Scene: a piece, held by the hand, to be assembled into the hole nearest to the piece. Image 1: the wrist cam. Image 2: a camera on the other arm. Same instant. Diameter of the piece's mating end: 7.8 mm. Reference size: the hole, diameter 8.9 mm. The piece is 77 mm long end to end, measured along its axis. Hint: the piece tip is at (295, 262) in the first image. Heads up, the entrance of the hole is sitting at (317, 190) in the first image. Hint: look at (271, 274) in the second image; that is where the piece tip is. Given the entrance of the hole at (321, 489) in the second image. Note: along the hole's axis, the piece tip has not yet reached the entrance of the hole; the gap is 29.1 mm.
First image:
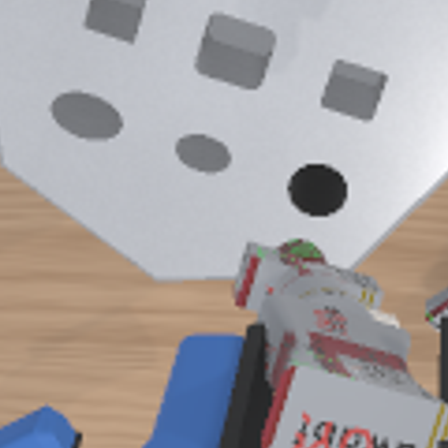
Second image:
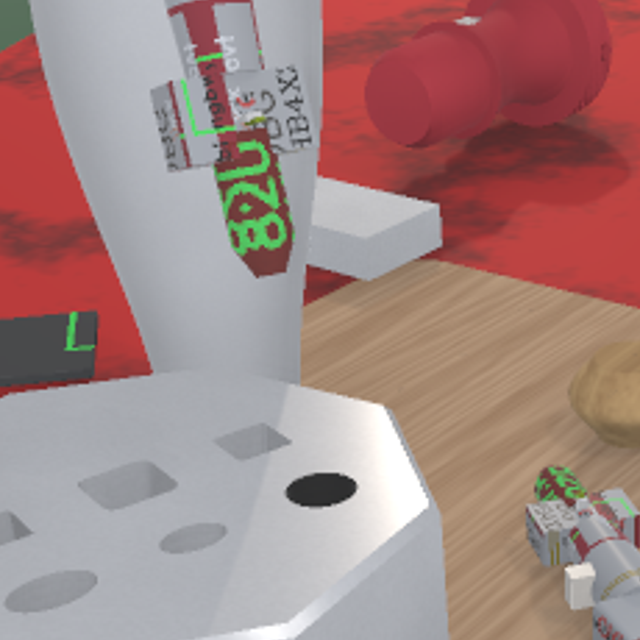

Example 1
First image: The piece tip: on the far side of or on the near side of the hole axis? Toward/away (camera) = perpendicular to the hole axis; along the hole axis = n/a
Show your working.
The first image: tip at (295, 262), hole at (317, 190)
The second image: tip at (271, 274), hole at (321, 489)
Let g be the gap along the axis, d the offset away from the first image's camera, and s the offset to the right in the first image
s ≈ -1.2 mm
In the first image it looks 10.2 mm out along the axis: 0.46 g + 0.89 d = 10.2
In the second image it looks 26.6 mm out along the axis: 0.88 g - 0.39 d + 0.29 s = 26.6
Solving: g = 29.0 mm, d = -3.6 mm
=> Near side
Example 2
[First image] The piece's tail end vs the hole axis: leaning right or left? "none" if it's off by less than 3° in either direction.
Right
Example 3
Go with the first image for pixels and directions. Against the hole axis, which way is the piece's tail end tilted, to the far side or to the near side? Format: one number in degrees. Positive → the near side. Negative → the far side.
20
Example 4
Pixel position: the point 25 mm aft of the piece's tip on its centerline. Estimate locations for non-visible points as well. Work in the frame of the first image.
(311, 302)
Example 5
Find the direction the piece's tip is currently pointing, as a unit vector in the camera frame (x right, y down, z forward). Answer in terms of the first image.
[-0.13, -0.14, 0.98]
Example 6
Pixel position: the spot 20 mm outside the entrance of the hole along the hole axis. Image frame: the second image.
(306, 348)
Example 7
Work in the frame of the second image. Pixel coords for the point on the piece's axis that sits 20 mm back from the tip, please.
(233, 108)
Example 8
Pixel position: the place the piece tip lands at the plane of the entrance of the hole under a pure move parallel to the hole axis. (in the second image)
(295, 483)
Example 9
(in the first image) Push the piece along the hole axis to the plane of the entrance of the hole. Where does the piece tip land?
(314, 167)
